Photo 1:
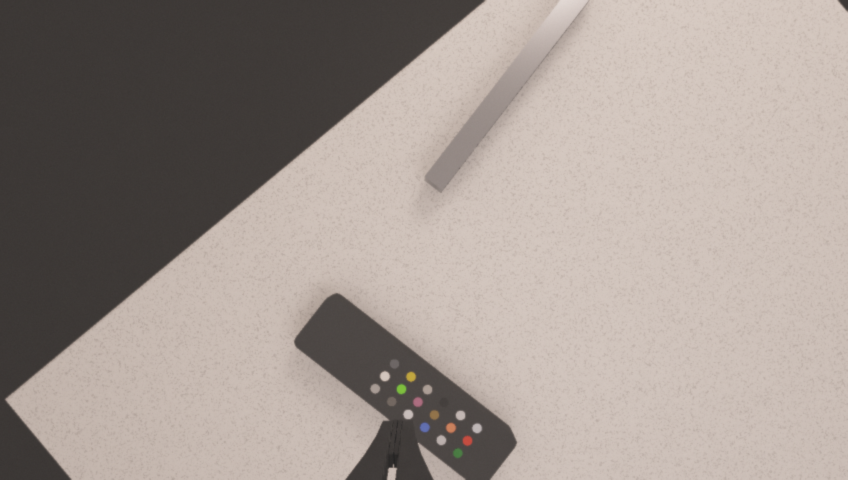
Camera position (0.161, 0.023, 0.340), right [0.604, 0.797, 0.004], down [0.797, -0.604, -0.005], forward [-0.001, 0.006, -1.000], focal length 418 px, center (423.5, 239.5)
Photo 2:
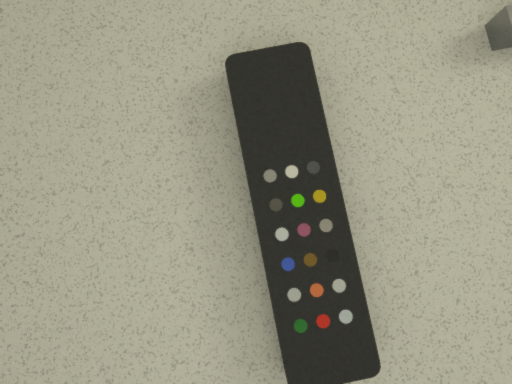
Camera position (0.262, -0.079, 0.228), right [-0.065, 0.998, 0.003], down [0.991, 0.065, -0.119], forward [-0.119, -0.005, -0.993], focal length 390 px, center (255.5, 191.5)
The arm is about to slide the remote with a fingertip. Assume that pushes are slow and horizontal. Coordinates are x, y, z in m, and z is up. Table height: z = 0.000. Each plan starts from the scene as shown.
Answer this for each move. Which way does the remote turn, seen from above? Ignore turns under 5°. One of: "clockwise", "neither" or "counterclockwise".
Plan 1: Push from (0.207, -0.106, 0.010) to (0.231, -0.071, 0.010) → clockwise
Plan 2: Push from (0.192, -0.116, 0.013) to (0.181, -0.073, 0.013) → clockwise
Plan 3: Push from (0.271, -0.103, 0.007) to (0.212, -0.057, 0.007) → clockwise
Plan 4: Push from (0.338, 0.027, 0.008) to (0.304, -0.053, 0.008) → clockwise
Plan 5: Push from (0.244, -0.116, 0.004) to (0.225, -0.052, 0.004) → clockwise
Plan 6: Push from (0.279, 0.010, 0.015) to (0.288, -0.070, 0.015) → clockwise
